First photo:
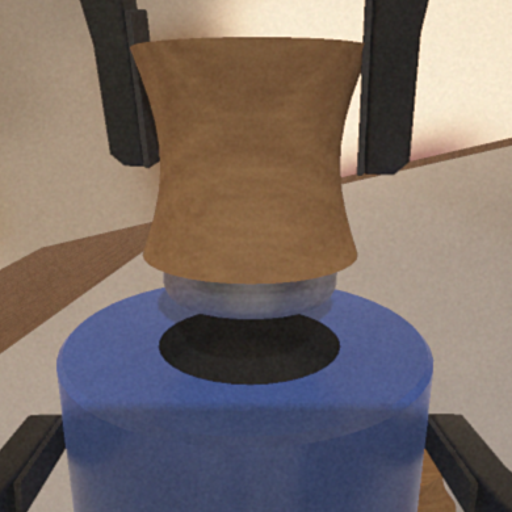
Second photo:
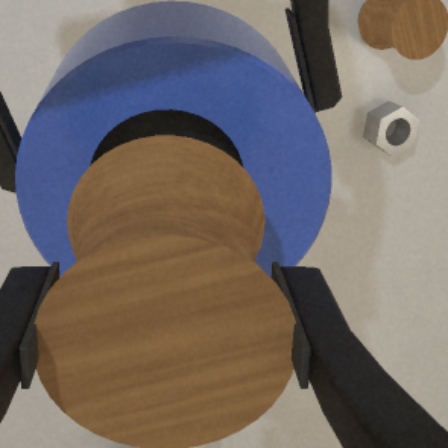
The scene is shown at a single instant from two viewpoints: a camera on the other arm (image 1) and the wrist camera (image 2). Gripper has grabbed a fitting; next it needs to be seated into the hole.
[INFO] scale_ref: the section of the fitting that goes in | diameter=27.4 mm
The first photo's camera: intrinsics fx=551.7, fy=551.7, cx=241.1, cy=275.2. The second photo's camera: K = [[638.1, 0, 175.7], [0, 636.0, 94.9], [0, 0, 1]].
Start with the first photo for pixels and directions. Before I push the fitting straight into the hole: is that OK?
Yes. It's lined up and straight, so guide it straight in.
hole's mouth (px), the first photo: (249, 340)
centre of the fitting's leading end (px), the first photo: (249, 288)
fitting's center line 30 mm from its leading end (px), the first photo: (250, 92)
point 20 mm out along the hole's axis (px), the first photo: (249, 222)
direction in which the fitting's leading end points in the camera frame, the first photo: [0.00, 0.95, 0.31]
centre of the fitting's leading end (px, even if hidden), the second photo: (166, 206)
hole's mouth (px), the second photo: (166, 181)
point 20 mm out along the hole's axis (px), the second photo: (166, 239)
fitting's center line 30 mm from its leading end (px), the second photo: (165, 319)
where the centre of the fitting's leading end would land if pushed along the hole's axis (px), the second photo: (166, 183)
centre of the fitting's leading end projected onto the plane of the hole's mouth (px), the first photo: (249, 339)
